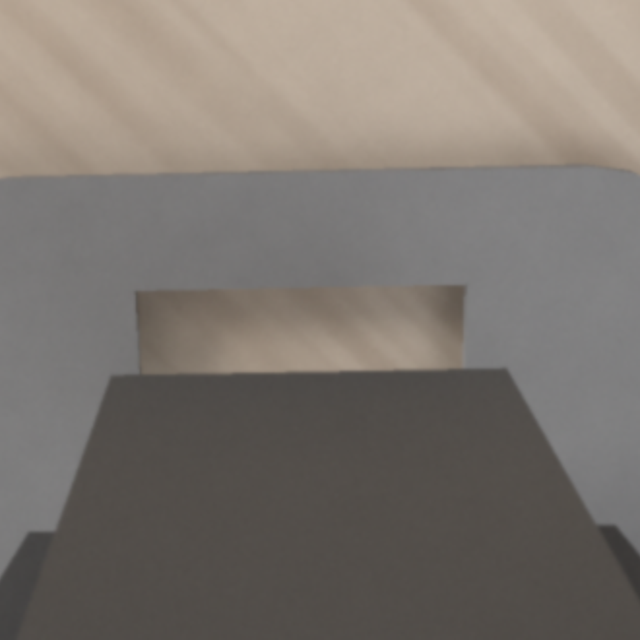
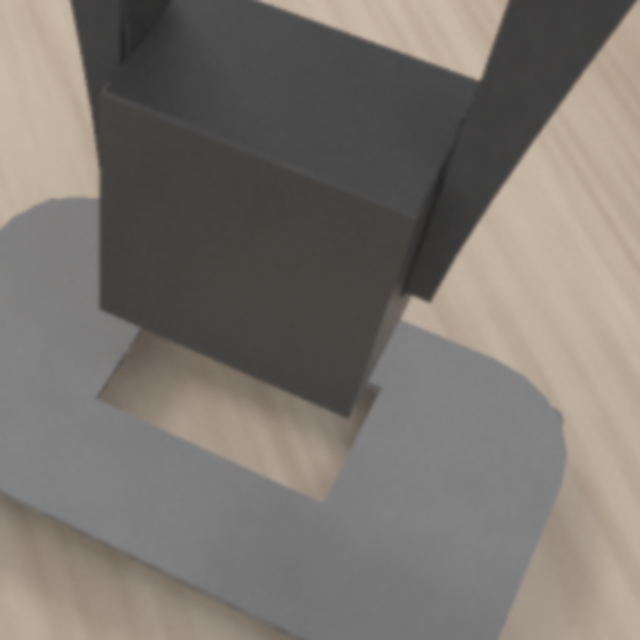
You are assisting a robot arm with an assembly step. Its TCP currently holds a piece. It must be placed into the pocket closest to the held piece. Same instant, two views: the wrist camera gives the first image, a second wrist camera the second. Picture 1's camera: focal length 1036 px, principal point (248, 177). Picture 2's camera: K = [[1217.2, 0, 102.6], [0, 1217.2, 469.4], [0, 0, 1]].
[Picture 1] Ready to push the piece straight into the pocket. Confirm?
Yes. It's lined up and straight, so push it straight in.
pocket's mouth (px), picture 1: (301, 380)
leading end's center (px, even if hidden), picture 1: (309, 476)
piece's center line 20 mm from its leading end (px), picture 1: (319, 599)
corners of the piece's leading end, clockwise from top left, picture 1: (115, 377), (501, 370), (495, 571), (127, 576)
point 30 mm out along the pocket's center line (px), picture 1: (312, 512)
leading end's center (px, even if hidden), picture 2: (254, 306)
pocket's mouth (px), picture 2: (239, 392)
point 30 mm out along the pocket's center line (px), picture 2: (260, 276)
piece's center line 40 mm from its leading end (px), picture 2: (293, 97)
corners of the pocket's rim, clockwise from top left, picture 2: (163, 293), (382, 387), (323, 503), (95, 398)
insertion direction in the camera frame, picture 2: [0.00, 0.48, 0.87]
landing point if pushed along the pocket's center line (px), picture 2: (238, 393)
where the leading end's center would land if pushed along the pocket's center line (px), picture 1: (301, 381)
